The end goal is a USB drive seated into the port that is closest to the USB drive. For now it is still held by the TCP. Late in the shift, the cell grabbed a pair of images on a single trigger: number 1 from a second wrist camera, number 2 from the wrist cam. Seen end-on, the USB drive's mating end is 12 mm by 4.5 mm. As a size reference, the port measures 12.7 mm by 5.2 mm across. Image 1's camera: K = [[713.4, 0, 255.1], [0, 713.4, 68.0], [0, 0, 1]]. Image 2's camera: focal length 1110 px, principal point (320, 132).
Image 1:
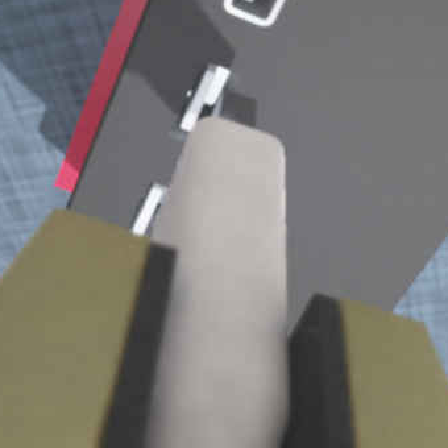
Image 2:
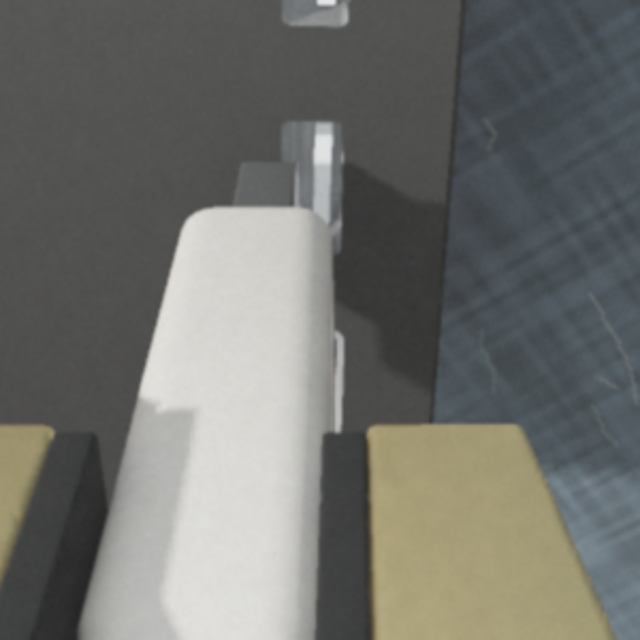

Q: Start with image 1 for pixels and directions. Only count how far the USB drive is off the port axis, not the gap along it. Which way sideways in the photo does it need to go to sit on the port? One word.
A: left

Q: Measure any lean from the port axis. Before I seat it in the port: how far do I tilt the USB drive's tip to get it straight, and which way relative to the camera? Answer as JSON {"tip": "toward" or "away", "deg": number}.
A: {"tip": "toward", "deg": 2}

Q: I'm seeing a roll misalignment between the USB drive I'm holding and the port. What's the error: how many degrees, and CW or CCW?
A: 3° CCW
